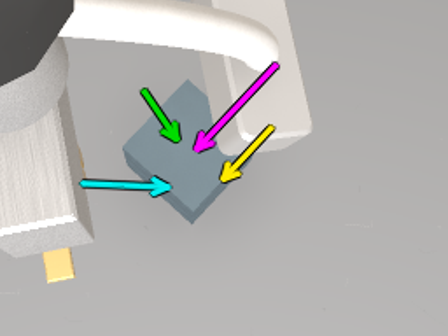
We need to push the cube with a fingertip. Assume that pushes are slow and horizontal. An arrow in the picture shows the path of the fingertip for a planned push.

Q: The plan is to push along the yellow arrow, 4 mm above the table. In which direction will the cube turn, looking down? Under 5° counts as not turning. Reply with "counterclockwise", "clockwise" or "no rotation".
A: clockwise
